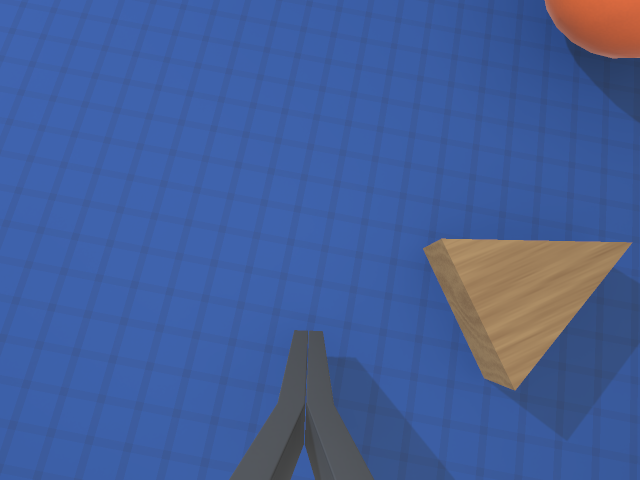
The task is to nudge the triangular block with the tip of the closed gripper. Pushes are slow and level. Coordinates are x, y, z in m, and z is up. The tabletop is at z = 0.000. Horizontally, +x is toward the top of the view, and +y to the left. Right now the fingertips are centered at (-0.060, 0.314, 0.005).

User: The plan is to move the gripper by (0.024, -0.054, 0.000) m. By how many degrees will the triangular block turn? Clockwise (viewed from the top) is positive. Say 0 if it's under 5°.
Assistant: 23

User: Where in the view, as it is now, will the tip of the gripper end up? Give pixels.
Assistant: (476, 270)

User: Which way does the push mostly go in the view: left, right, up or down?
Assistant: right

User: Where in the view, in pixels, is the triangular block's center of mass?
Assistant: (513, 289)

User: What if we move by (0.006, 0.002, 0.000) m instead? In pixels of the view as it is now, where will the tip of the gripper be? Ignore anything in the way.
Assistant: (300, 327)

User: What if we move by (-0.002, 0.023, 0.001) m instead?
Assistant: (230, 356)
